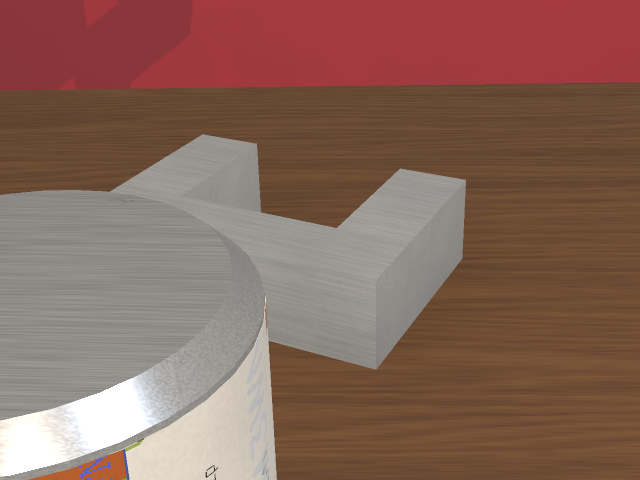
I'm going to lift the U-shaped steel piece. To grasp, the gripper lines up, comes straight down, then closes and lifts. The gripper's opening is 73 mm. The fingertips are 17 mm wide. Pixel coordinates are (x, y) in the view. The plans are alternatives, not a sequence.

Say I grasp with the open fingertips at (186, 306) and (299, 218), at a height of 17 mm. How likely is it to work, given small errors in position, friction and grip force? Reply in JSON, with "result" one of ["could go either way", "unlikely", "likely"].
{"result": "could go either way"}

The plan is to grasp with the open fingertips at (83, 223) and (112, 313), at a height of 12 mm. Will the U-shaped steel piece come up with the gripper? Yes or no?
No

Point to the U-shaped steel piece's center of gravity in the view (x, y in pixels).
(267, 245)
